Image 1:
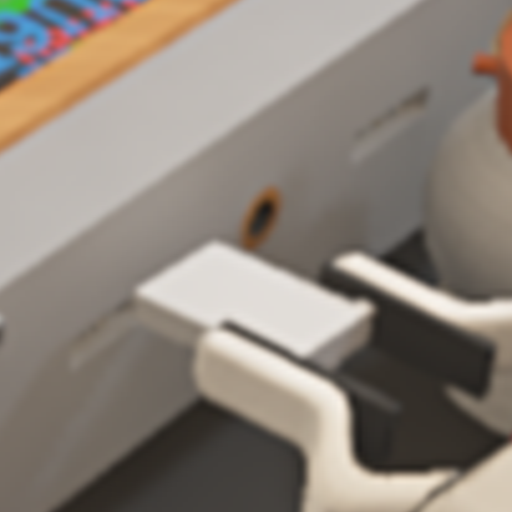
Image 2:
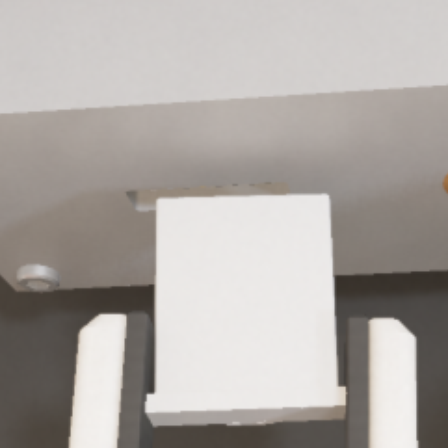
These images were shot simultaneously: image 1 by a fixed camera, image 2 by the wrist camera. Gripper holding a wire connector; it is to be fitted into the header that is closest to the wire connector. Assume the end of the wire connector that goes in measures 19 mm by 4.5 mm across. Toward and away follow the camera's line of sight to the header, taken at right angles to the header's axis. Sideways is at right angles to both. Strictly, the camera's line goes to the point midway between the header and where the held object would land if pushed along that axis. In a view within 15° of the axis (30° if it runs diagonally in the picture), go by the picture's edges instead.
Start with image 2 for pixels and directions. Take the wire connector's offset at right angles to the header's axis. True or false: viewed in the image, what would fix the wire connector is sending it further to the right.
False
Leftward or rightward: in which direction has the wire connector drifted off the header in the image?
Rightward
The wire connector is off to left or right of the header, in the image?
Right
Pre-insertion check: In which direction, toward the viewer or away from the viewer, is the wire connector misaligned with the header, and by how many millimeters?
Toward the viewer, 7.3 mm
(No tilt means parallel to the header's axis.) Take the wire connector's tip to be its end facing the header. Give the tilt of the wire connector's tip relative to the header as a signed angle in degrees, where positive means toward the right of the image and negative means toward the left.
-2°
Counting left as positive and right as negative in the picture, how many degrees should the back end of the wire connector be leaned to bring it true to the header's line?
2°
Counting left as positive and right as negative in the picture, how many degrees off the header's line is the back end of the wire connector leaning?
-2°
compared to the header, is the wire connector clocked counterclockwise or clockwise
clockwise
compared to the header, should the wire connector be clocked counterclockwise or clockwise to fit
counterclockwise
